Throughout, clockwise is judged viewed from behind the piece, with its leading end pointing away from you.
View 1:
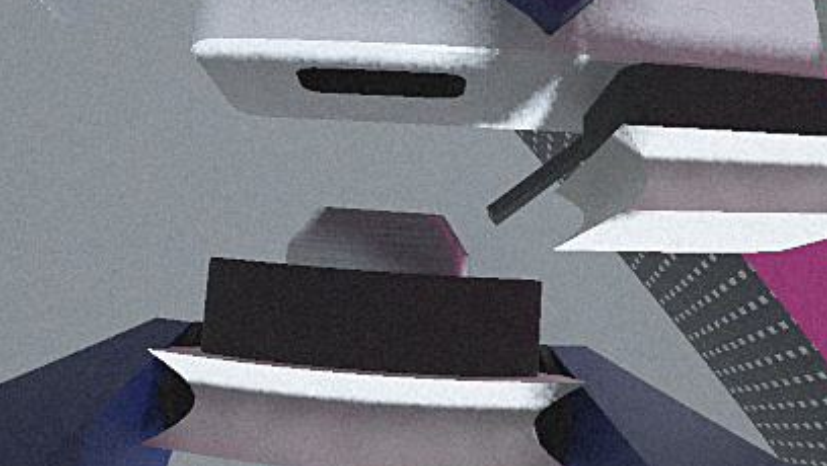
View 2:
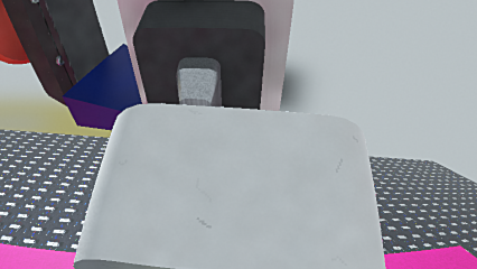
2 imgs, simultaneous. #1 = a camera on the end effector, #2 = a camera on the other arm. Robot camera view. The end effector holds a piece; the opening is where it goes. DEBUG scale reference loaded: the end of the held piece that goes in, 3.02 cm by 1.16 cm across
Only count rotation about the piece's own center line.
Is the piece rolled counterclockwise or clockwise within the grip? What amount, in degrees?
1.7° counterclockwise
